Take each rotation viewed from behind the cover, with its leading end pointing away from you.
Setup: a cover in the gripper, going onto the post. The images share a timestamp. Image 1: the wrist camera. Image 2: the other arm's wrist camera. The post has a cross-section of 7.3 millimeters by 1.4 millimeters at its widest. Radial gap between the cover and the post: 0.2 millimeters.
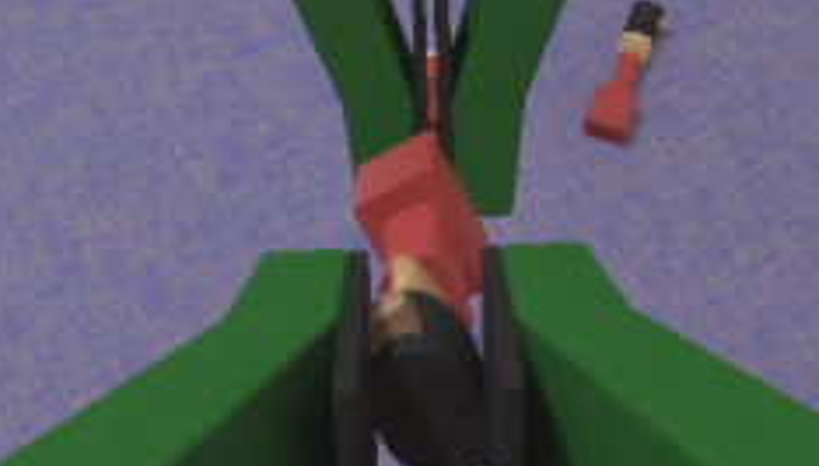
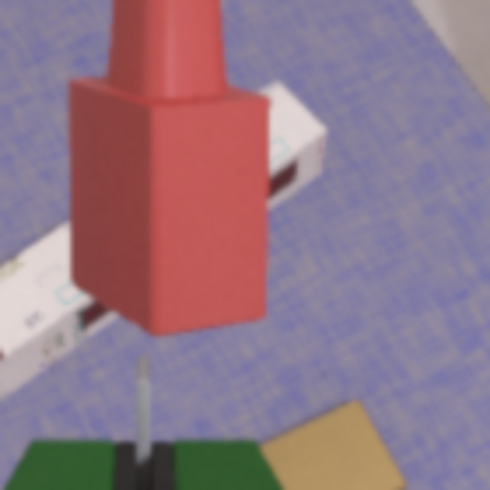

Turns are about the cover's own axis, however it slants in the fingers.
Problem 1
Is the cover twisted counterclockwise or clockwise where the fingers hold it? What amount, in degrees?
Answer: 27° counterclockwise
